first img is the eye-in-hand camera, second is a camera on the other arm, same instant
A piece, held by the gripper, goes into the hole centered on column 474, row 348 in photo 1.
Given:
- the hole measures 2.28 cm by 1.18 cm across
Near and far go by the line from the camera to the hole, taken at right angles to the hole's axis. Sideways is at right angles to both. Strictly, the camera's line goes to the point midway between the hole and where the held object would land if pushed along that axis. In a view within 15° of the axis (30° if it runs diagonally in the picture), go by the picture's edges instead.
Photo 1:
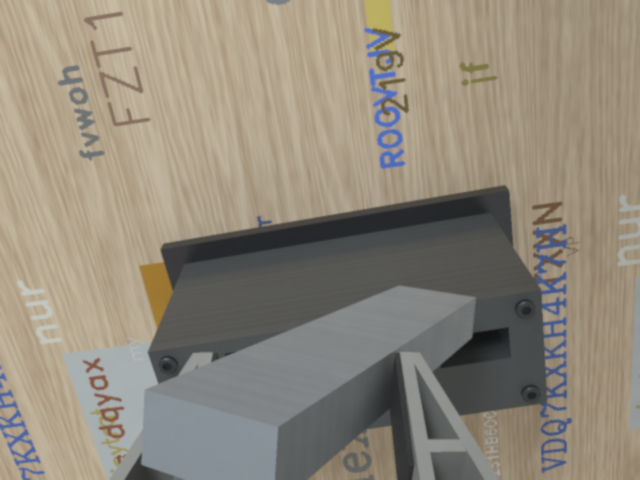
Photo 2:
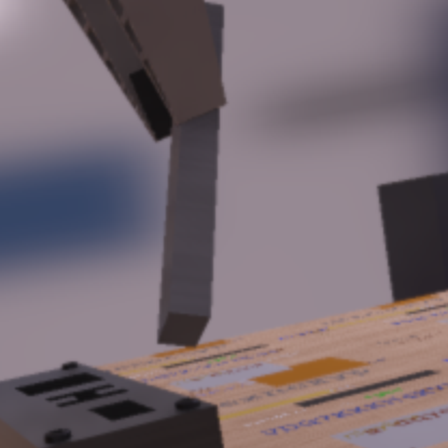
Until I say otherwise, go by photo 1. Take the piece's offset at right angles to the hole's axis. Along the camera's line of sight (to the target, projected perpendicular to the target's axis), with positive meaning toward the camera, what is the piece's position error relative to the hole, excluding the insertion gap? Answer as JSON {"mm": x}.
{"mm": 27.1}
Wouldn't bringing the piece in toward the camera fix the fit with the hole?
No
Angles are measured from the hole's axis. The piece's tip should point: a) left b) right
a
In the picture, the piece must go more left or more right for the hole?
More right
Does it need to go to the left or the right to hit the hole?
right
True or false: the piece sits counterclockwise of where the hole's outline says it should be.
False.
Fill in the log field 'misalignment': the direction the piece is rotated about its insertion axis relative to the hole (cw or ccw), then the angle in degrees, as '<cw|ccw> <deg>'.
cw 10.3
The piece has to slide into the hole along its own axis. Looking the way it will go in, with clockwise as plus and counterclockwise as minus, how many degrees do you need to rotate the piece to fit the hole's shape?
-10.3°
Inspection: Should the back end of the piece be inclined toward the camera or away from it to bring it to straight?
The back end should be inclined 27.2° away from the camera.
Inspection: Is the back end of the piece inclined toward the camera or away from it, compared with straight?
The back end is inclined 27.2° toward the camera.
